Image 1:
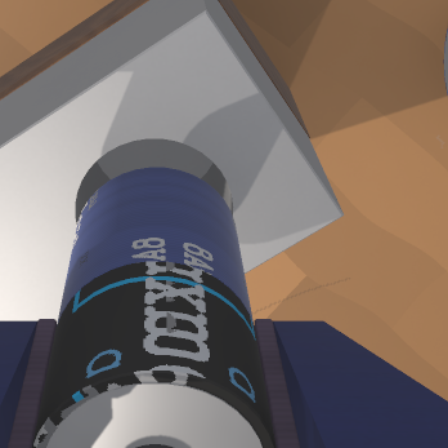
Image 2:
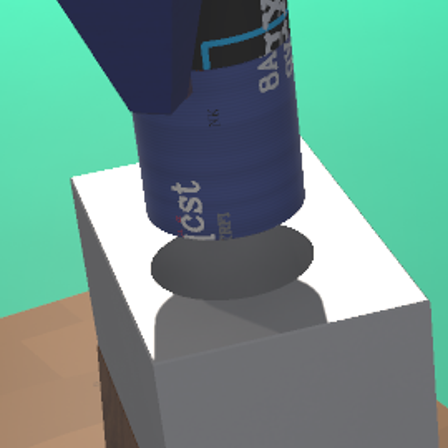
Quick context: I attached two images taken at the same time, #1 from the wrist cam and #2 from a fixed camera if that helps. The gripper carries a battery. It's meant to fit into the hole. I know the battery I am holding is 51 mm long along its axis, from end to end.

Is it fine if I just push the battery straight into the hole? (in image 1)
Yes. It's lined up and straight, so slide it straight in.
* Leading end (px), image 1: (156, 240)
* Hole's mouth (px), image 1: (154, 212)
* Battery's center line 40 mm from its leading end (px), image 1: (154, 410)
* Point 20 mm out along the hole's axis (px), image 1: (153, 273)
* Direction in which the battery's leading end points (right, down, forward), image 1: [-0.03, -0.34, 0.94]
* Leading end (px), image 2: (226, 204)
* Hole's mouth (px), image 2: (232, 258)
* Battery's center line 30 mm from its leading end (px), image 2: (205, 30)
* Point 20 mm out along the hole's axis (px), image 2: (218, 149)
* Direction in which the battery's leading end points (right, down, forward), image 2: [0.11, 0.87, 0.49]
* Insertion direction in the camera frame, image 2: [0.11, 0.87, 0.49]
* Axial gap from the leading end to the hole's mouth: 10.4 mm
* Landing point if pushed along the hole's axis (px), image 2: (232, 260)
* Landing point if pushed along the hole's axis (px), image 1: (156, 210)
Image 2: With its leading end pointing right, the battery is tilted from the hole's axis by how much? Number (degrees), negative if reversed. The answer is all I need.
0
